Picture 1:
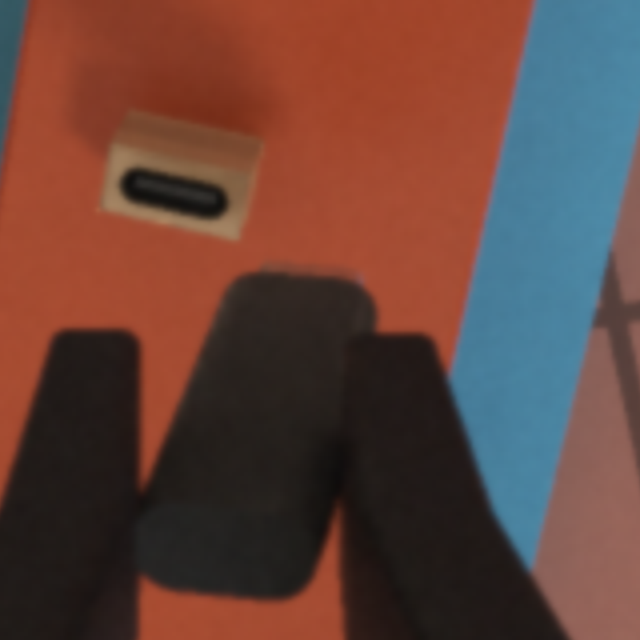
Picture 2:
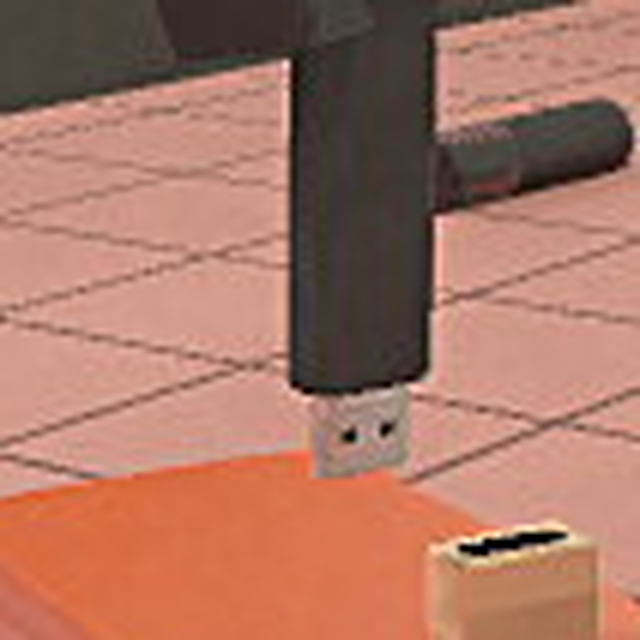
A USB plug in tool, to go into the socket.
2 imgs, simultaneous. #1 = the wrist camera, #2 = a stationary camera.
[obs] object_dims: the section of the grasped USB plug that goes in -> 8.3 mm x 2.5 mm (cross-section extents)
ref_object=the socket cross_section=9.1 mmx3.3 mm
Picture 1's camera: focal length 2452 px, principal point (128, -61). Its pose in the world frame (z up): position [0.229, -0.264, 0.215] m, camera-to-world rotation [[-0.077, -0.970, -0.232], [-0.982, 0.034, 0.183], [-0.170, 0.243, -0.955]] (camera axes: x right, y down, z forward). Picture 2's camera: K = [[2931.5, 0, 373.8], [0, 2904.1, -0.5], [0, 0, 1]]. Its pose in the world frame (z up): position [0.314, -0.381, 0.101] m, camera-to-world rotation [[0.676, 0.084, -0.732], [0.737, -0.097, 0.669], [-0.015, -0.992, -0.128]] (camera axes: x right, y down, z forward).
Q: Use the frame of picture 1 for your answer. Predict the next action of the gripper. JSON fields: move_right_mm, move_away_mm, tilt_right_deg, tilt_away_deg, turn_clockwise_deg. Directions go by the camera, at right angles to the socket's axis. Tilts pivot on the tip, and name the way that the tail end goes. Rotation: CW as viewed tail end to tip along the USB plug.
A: {"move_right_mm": -12.3, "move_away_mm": 0.1, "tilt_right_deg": 1, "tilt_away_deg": 2, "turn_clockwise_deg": 9}
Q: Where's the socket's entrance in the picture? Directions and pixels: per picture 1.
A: (173, 193)
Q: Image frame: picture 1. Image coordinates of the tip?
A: (310, 278)
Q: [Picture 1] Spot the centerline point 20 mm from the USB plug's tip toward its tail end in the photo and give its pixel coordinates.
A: (279, 375)
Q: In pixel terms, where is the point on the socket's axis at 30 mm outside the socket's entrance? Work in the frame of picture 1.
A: (107, 343)
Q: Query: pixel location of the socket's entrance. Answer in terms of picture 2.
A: (512, 542)
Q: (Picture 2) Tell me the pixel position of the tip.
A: (357, 471)
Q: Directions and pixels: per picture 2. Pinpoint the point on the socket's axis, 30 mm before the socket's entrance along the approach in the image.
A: (508, 153)
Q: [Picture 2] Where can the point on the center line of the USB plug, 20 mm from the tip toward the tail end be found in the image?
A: (362, 207)
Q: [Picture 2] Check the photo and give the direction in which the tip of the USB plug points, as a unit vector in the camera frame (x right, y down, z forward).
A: [-0.02, 0.99, 0.16]
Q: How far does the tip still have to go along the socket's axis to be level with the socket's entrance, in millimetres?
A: 7.0 mm
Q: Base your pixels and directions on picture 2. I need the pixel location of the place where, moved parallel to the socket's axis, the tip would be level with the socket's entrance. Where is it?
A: (359, 563)
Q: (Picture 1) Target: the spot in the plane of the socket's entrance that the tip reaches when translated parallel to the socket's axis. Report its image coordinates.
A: (318, 245)
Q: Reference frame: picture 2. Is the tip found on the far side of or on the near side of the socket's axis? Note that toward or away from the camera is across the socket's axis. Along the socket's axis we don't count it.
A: Near side
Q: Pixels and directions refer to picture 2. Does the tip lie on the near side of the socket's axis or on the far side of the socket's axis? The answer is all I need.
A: Near side
